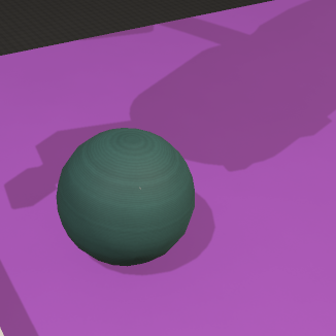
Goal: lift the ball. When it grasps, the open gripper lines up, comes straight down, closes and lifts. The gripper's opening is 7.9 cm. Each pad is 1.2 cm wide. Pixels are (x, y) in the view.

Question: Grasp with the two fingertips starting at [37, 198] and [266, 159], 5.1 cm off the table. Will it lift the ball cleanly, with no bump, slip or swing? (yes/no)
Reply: no
